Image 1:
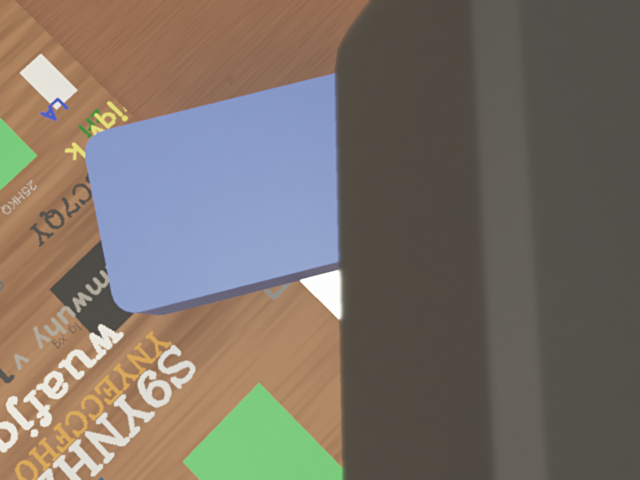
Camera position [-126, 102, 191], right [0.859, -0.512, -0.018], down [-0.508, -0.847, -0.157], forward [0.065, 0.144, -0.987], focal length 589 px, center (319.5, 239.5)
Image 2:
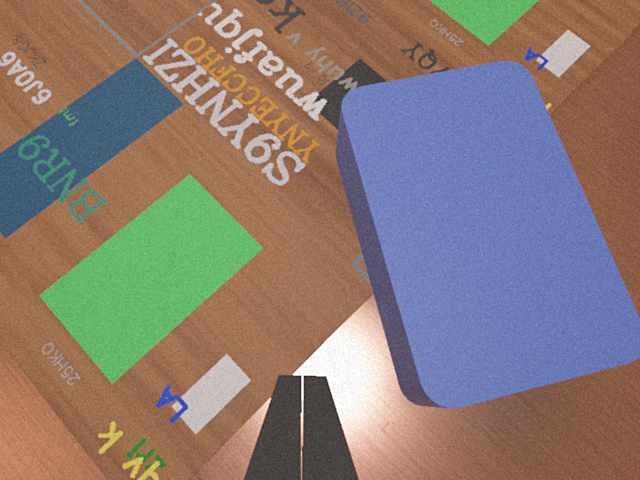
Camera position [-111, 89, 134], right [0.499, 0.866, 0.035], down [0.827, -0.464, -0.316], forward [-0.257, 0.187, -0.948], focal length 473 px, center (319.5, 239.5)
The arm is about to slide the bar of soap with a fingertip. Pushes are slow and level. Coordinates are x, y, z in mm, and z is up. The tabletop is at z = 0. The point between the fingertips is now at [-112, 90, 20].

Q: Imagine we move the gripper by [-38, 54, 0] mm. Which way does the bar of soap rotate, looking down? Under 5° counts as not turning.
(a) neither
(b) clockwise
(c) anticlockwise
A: b
